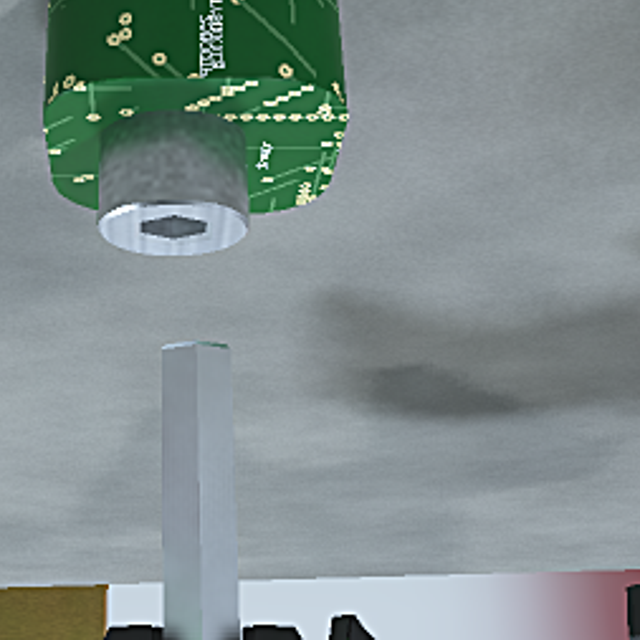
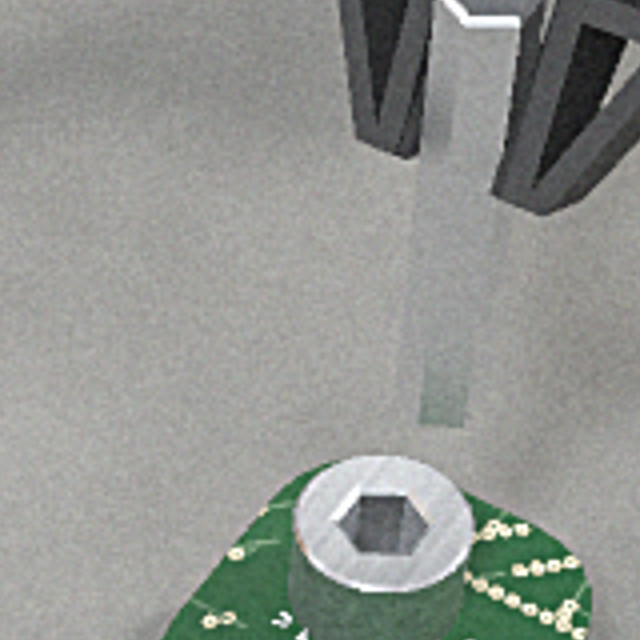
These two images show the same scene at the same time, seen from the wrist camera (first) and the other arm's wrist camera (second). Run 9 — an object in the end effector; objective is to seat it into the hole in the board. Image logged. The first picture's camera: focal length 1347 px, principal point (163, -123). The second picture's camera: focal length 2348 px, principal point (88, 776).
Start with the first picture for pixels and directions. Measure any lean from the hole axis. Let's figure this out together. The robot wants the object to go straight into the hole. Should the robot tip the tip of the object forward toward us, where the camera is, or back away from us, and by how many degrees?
Back away from us, 2 degrees.

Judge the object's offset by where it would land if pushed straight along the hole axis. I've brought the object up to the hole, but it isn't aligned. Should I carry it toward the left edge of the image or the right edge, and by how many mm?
The left edge, 2 mm

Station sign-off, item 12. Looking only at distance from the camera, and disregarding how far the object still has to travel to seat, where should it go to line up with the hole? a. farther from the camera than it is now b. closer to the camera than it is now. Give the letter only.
a

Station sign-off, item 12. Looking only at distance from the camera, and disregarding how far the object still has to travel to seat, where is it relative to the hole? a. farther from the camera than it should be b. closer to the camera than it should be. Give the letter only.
b

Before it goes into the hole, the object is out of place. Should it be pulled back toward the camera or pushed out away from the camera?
Pushed out
